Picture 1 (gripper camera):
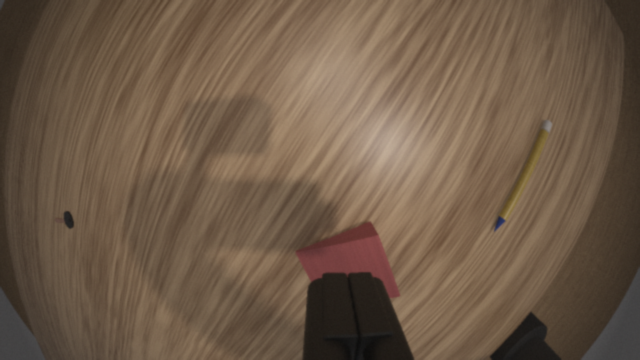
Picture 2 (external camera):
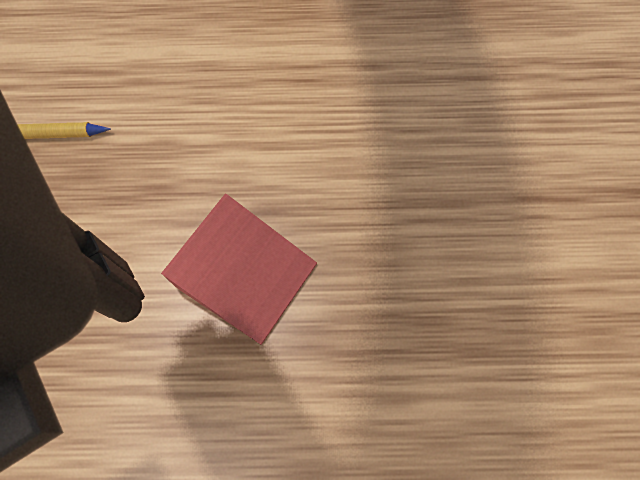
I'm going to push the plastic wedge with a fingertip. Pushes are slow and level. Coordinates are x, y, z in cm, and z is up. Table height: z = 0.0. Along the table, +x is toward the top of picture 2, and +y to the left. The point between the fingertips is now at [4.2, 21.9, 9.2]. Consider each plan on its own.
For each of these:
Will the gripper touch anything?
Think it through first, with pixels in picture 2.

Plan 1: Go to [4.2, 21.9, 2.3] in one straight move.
Path of the gripper's tip: [118, 289] to [174, 327]
Height above the table: 9.2 cm to 2.3 cm
Nothing is in the way.
Answer: No.

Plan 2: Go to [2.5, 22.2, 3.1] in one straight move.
Path of the gripper's tip: [118, 289] to [158, 360]
Height above the table: 9.2 cm to 3.1 cm
Nothing is in the way.
Answer: No.

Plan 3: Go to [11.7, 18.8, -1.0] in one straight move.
Path of the gripper's tip: [118, 289] to [253, 216]
Height above the table: 9.2 cm to -1.0 cm
After 8.5 cm, a finger hits the plastic wedge at [205, 224].
Answer: Yes.
